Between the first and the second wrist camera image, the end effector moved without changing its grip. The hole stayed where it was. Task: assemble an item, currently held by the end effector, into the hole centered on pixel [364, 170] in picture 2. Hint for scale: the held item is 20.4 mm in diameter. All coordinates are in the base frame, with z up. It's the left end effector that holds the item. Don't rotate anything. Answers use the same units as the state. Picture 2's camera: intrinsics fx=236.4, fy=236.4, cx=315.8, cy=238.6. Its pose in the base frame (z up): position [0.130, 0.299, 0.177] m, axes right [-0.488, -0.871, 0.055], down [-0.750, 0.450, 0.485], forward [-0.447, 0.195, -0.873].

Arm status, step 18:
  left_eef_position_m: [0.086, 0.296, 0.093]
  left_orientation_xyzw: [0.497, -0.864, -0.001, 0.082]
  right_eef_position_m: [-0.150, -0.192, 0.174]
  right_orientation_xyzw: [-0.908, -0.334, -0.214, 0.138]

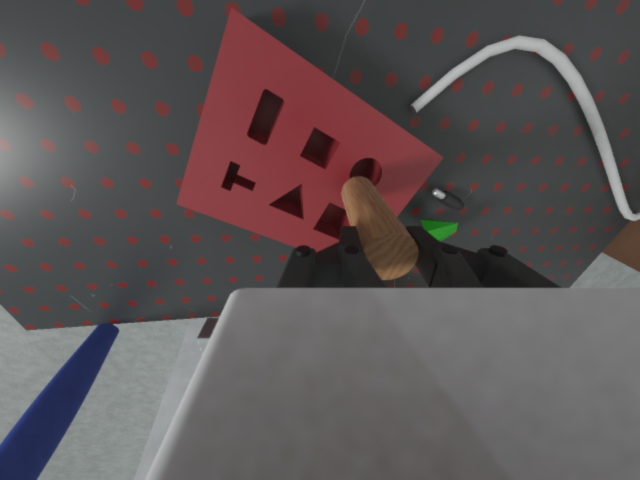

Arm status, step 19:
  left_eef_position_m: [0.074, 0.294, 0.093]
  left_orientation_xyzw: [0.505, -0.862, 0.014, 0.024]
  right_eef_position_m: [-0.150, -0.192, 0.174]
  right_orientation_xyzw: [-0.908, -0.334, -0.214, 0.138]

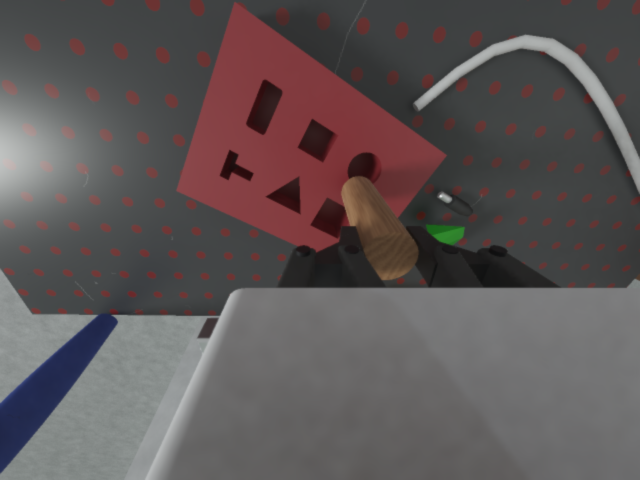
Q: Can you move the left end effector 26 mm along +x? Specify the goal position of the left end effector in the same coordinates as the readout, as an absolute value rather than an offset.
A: [0.100, 0.294, 0.093]

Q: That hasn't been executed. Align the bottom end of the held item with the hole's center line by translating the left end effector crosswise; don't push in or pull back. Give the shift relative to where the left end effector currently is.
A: [0.007, -0.011, 0.000]
